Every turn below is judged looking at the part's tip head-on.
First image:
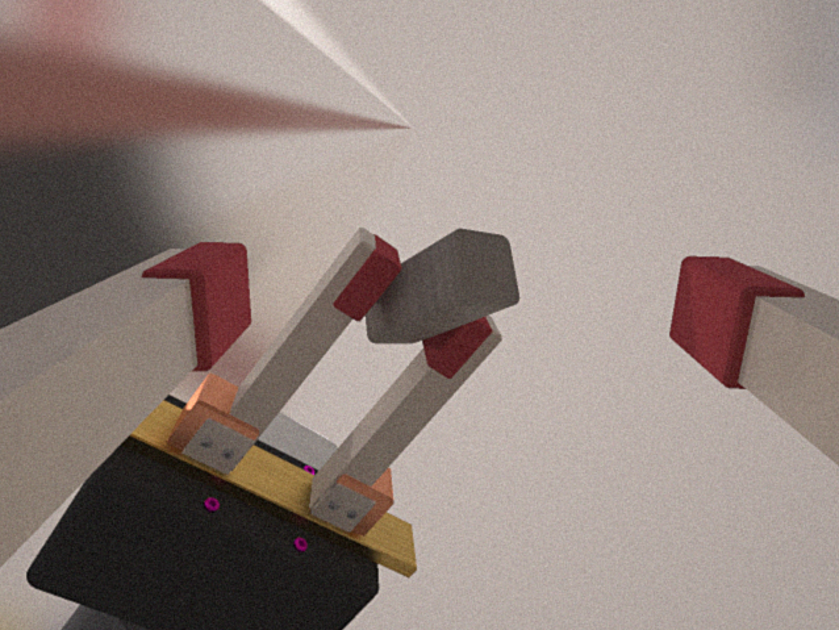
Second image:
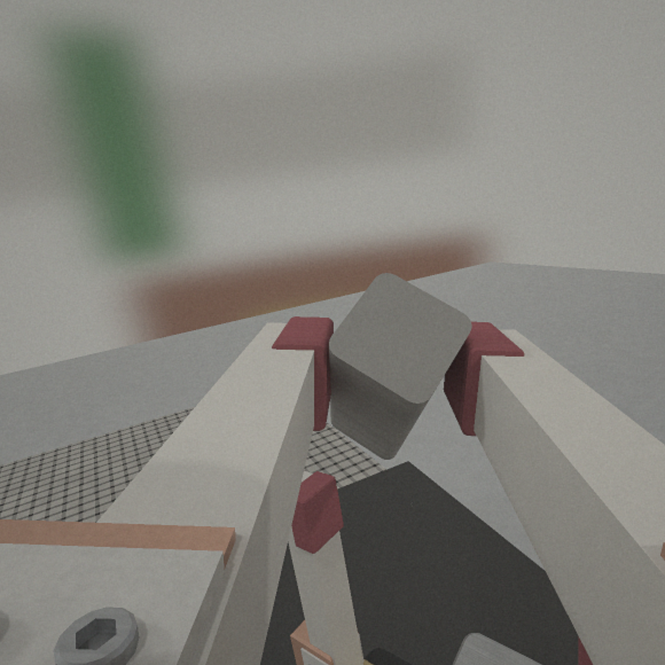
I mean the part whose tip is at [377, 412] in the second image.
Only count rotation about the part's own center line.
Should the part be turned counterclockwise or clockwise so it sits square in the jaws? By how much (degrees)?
31 degrees clockwise

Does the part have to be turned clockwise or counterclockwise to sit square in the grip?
Clockwise
